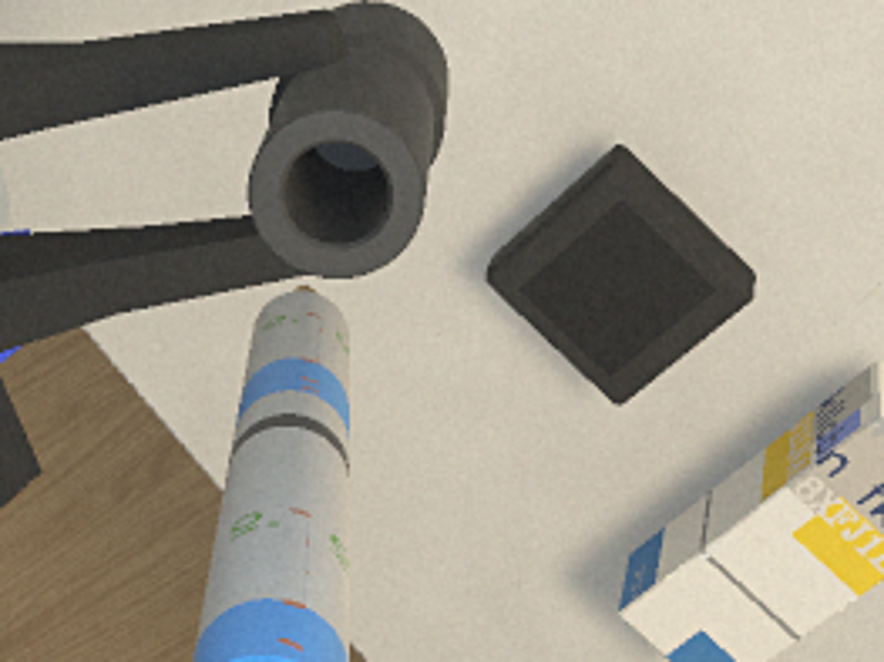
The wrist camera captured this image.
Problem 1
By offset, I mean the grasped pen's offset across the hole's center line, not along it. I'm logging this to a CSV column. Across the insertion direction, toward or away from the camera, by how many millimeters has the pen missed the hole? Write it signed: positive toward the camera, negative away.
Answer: -4.7
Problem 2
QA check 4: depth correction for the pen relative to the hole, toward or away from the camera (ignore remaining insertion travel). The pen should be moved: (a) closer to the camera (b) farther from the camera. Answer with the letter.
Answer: a
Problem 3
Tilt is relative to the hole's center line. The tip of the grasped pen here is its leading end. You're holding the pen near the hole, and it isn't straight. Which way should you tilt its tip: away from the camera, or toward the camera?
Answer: toward
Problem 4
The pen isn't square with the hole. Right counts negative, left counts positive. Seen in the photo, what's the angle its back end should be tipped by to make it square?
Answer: 3°
